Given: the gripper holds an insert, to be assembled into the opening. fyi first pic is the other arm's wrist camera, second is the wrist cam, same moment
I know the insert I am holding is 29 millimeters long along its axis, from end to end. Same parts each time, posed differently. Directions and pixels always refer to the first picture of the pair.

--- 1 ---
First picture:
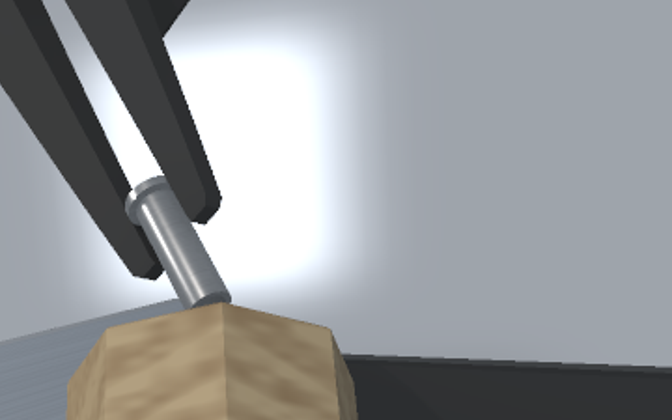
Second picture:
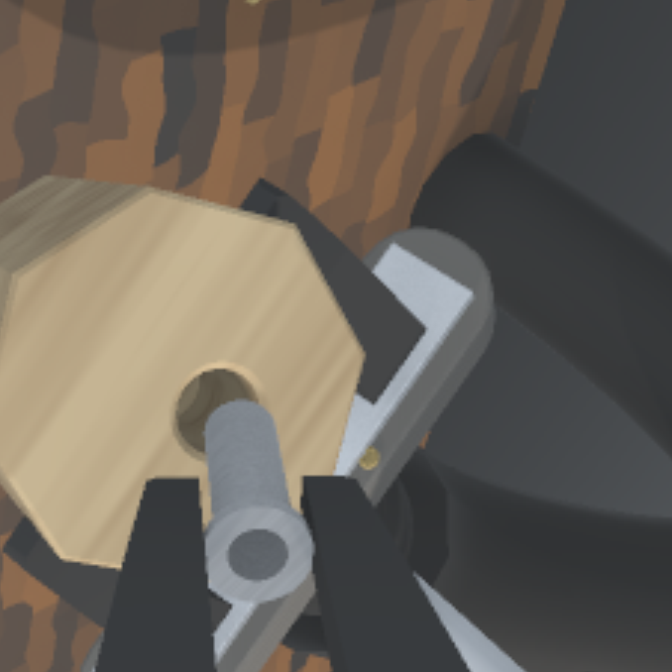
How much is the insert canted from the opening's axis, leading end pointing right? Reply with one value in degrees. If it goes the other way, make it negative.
22
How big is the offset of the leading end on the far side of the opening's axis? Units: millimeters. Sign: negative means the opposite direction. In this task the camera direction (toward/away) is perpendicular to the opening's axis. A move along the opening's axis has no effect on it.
1.1
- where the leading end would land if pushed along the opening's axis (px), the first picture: [212, 365]

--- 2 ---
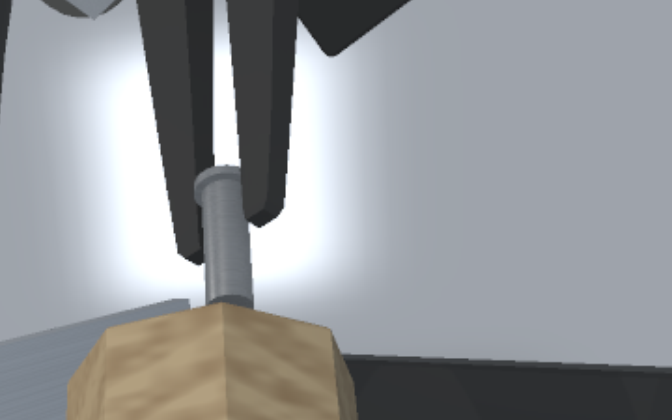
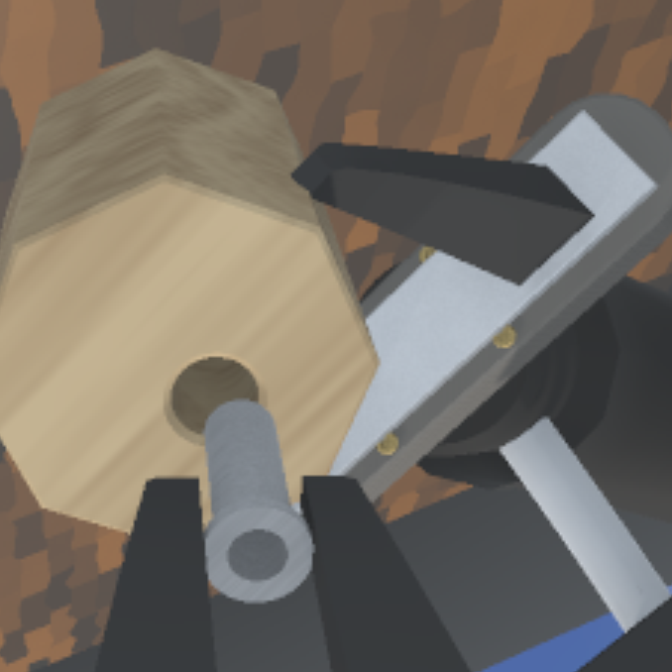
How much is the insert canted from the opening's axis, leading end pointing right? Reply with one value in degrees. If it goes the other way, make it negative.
0
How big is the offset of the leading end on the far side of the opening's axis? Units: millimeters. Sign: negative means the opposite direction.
-0.9
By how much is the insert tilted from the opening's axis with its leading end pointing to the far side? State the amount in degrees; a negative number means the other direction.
0
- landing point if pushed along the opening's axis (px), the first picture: [232, 359]

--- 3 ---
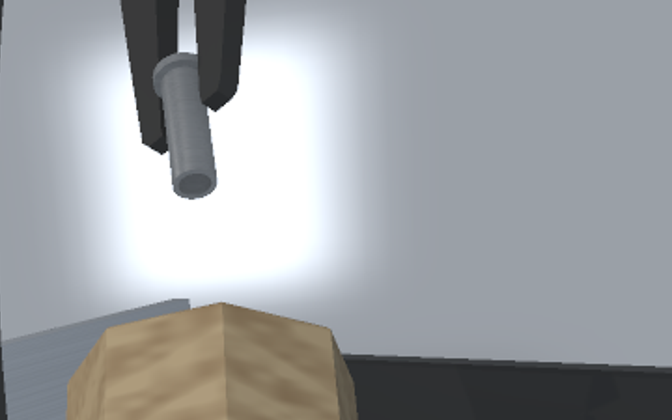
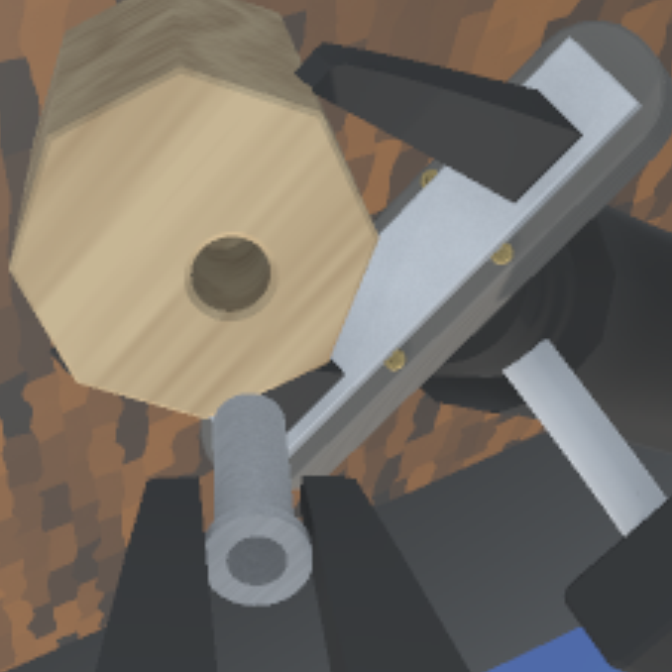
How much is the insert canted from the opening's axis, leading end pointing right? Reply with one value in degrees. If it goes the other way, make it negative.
4
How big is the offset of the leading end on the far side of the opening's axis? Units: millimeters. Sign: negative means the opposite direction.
-3.2
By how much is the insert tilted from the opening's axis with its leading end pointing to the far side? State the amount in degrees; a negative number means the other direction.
1
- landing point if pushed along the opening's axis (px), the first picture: [200, 354]

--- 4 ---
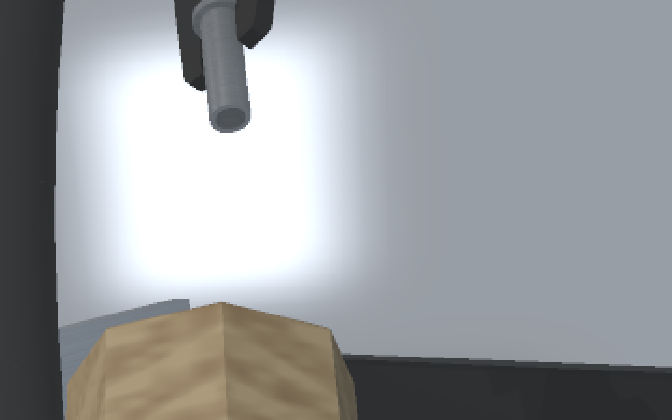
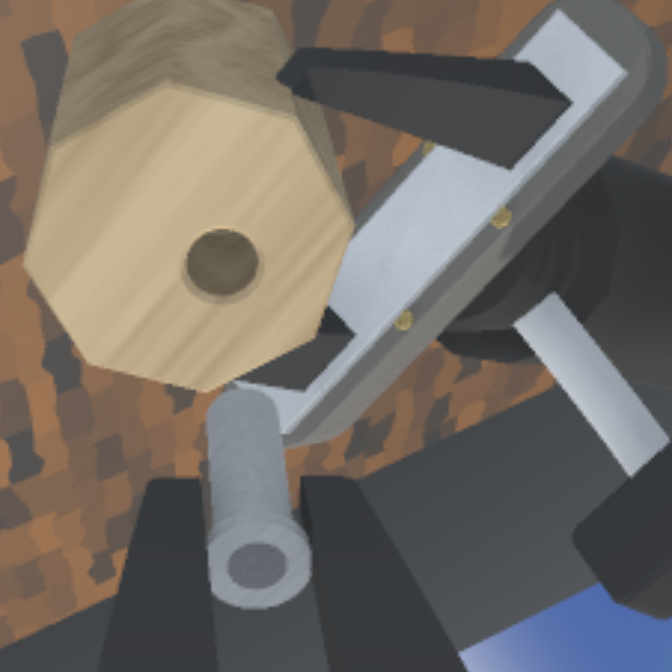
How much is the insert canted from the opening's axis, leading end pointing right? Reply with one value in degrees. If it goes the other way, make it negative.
3
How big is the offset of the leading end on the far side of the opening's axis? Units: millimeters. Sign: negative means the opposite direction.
3.7
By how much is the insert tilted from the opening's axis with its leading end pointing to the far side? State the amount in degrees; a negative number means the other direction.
4
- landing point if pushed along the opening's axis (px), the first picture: [244, 370]

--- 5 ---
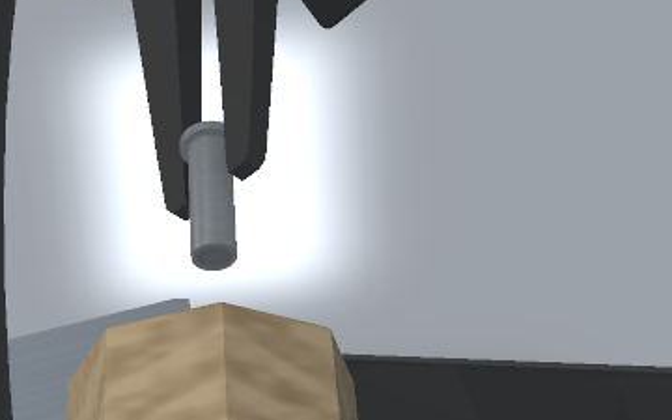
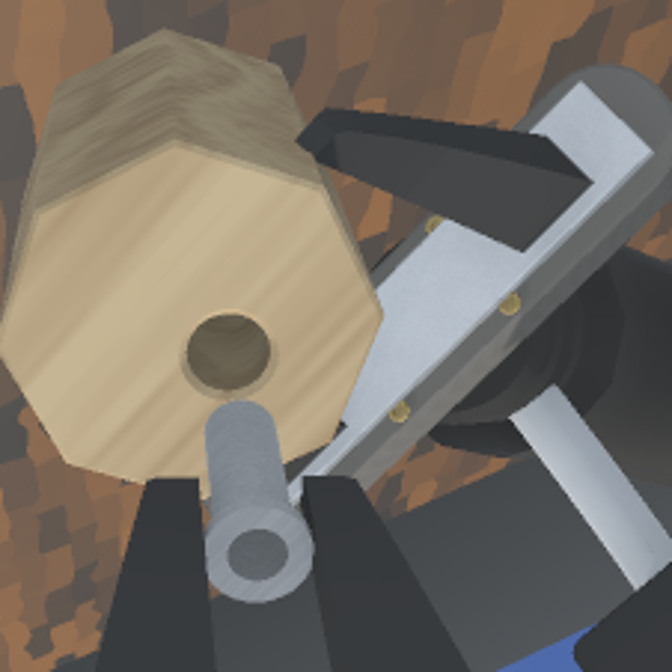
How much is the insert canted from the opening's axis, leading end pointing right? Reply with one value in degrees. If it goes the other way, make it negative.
0
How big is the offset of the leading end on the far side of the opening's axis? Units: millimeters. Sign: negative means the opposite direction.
0.0
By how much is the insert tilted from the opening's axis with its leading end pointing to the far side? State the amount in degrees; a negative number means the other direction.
0
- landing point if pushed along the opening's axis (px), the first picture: [218, 362]

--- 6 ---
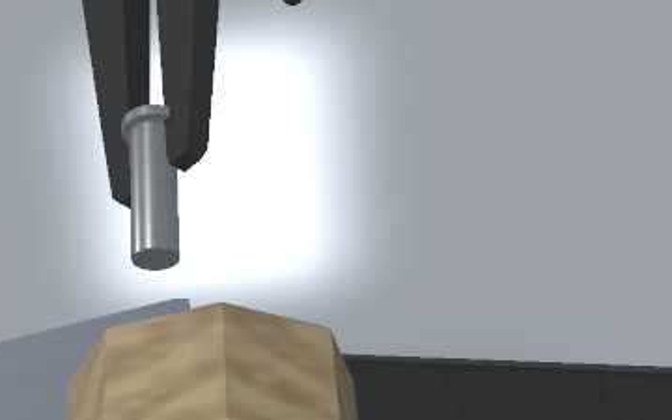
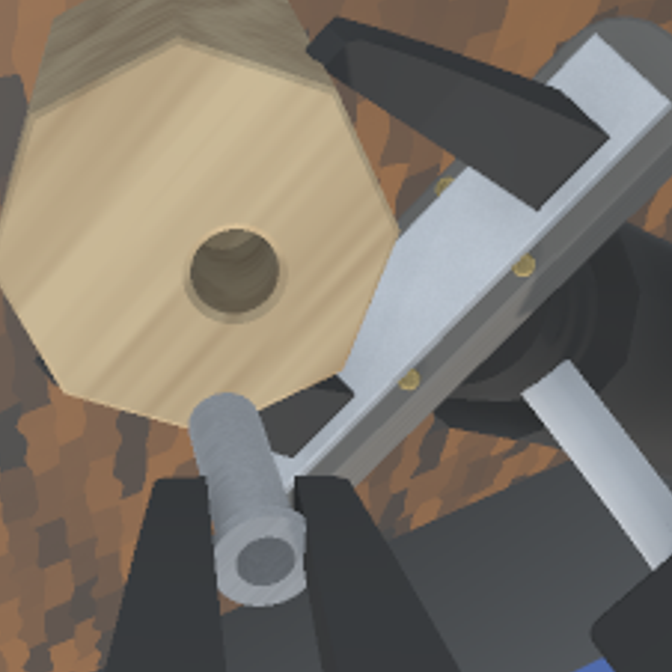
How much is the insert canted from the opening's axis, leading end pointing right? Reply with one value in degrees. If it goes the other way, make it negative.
0
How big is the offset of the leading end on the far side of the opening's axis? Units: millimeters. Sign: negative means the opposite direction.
-7.5
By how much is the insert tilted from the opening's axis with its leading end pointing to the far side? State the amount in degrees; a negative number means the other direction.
8
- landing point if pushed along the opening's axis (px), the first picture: [156, 342]
